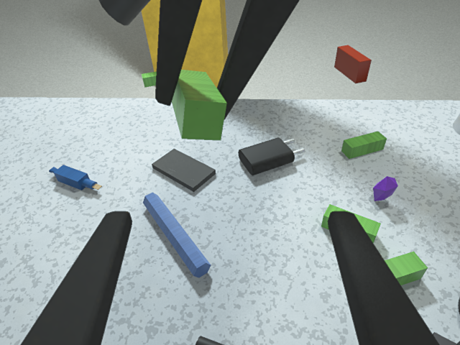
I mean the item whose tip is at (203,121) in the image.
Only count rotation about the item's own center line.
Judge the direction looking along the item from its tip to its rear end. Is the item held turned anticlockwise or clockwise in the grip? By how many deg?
anticlockwise, 12°

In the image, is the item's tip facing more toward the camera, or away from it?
toward

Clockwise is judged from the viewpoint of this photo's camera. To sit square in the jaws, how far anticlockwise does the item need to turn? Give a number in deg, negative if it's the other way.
-12
